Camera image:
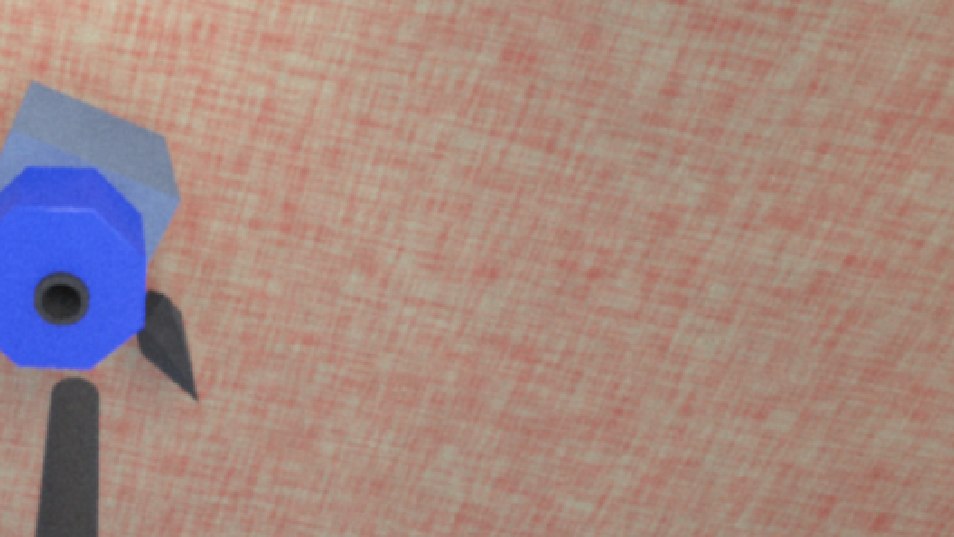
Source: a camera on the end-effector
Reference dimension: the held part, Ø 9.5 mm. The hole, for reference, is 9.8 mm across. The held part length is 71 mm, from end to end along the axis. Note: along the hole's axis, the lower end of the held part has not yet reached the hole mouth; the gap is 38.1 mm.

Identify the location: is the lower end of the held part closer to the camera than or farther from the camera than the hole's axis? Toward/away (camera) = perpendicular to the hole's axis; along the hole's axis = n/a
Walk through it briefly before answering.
Tip at [75, 398], hole at [61, 301]
Gap along the axis ≈ 38.1 mm
Pushed straight in, it lands at [81, 295]
Its miss has a component of 8.1 px closer to the camera
Scale that way ≈ 3.69 px/mm
Offset = 8.1 / 3.69 = 2.2 mm
Answer: Closer
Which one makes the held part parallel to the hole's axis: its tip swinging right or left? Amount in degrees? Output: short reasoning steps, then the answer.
Tip at [75, 398]
20 mm back along its center line: [70, 476]
If it were straight, that would be at [70, 476]
The difference has a component of 0.0 px left
At about 6.07 px/mm, that's 0.0 / 6.07 = 0.0 mm
Its back end leans asin(0.0 / 20) = 0° that way
Answer: 0 degrees
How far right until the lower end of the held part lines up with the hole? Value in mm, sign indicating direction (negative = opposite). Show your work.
Tip at [75, 398], hole at [61, 301]
Gap along the axis ≈ 38.1 mm
Pushed straight in, it lands at [81, 295]
Its miss has a component of 19.4 px right
Scale that way ≈ 4.16 px/mm
Offset = 19.4 / 4.16 = 4.7 mm
Answer: -4.7
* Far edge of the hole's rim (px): [59, 319]
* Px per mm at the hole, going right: 4.1
